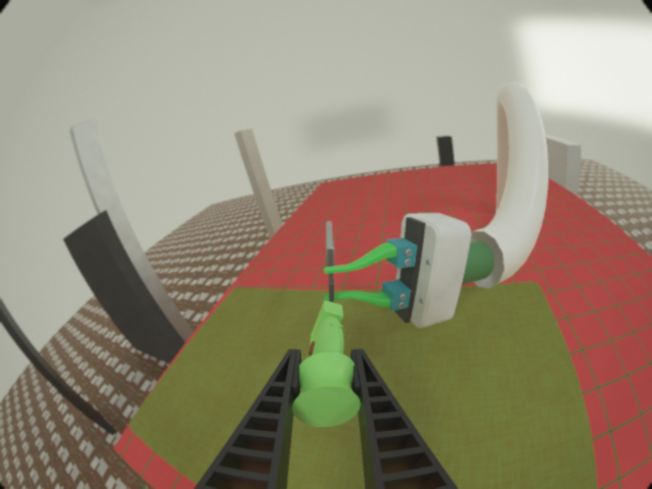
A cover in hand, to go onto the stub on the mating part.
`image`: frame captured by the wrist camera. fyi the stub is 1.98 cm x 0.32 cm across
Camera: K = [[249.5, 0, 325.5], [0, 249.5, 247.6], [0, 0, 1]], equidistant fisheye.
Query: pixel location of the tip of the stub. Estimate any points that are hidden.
(331, 296)
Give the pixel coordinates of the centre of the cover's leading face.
(325, 320)
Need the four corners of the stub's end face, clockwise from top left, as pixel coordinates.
(329, 284), (333, 284), (333, 308), (329, 308)
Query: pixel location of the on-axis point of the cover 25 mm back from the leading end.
(325, 348)
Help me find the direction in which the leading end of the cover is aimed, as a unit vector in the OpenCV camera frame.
[0.00, -0.33, 0.94]
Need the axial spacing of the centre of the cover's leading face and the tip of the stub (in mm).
24
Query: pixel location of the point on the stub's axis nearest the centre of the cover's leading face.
(332, 317)
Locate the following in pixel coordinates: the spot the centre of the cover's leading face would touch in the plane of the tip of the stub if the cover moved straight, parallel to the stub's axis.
(325, 300)
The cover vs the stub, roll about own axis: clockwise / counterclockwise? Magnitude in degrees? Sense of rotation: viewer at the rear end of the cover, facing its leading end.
18° clockwise
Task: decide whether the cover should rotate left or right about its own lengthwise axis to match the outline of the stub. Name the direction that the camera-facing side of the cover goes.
Left
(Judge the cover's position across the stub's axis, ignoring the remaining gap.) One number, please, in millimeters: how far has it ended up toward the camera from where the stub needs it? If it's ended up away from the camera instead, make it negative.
-3 mm
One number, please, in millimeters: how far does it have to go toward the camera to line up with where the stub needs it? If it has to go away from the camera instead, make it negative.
+3 mm
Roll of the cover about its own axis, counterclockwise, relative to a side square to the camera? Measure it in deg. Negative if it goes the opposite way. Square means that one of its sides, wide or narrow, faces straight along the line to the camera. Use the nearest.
-18
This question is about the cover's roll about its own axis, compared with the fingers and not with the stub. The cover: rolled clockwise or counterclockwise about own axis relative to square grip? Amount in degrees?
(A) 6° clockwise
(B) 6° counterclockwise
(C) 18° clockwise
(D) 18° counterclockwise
C
